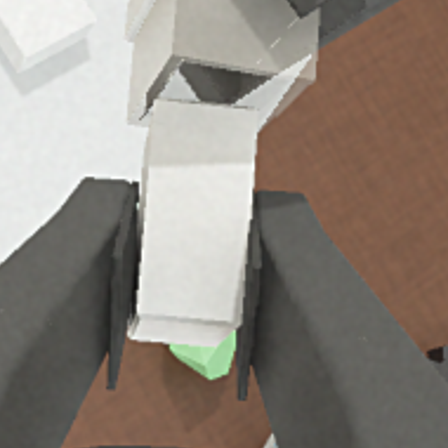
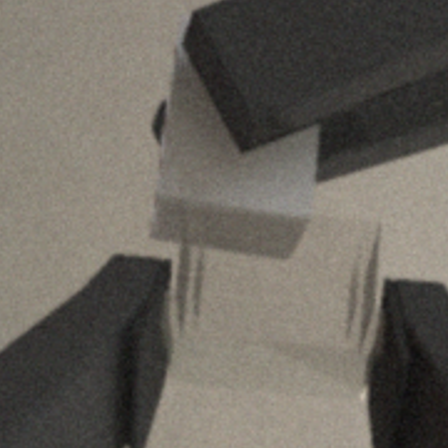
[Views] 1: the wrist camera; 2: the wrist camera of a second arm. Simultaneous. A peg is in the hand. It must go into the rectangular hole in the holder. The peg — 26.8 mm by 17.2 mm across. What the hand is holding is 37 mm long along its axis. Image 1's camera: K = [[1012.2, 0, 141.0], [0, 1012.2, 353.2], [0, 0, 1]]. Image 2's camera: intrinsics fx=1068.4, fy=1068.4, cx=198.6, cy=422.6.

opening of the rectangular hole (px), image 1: (213, 103)
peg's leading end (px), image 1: (197, 127)
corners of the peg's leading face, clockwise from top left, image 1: (159, 97), (253, 107), (229, 154), (148, 146)
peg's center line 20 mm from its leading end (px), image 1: (188, 237)
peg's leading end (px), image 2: (226, 232)
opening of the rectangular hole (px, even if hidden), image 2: (279, 242)
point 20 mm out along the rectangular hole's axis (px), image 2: (289, 142)
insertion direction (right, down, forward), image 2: [-0.11, 0.96, -0.27]
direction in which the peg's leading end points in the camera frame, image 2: [-0.11, 0.96, -0.27]
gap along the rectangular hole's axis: 1.0 mm
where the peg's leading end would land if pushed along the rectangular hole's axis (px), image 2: (226, 237)
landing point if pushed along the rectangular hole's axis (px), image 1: (197, 122)
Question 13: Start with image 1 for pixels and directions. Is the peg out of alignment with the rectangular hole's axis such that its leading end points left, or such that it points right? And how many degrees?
0 degrees
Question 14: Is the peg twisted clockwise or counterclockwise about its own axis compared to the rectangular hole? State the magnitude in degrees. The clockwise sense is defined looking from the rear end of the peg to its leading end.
9 degrees counterclockwise
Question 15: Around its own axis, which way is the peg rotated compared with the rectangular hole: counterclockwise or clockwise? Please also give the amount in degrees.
9 degrees counterclockwise
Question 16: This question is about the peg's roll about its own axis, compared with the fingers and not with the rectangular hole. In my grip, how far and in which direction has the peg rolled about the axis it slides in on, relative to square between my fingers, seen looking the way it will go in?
5° clockwise
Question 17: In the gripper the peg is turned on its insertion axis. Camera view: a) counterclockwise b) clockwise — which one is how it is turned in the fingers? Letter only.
b
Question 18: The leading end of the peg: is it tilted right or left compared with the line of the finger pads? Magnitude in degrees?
0 degrees
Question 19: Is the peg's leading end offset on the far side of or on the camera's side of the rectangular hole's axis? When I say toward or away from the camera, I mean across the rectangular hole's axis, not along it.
far side
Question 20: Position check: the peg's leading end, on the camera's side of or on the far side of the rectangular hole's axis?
far side
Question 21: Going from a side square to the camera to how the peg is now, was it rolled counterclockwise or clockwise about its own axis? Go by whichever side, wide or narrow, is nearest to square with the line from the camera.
clockwise
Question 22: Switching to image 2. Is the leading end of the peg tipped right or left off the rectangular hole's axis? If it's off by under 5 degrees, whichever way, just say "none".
none
